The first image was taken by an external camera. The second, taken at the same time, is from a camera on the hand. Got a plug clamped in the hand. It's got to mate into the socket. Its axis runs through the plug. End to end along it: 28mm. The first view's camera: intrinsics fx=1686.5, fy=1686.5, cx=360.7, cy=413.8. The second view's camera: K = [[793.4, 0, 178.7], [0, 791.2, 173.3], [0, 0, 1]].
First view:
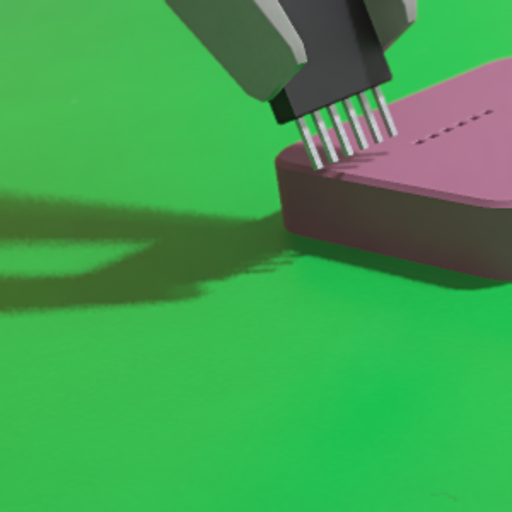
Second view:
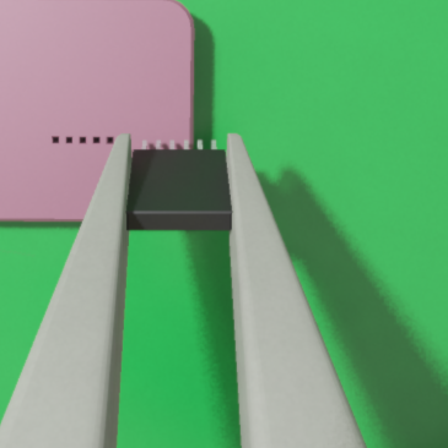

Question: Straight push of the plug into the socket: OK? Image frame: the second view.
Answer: No. Swing the plug's tail end 21° up in the image, pivoting on its tip. Move the plug 16.7 mm left. Then slide it straight in.
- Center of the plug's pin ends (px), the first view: (356, 152)
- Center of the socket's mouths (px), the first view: (453, 126)
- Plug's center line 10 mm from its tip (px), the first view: (324, 70)
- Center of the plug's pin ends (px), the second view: (179, 142)
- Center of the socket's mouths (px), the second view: (89, 140)
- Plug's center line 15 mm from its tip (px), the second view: (179, 181)
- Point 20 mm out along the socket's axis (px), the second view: (75, 150)
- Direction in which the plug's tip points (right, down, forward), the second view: [0.00, -0.47, 0.88]
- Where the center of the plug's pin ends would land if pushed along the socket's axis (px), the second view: (179, 141)
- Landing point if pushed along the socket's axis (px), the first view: (359, 168)
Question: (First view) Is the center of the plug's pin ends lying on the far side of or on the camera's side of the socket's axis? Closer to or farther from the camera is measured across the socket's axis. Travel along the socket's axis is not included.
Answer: Camera's side
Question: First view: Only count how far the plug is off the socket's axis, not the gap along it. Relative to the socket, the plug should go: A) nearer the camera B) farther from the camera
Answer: B
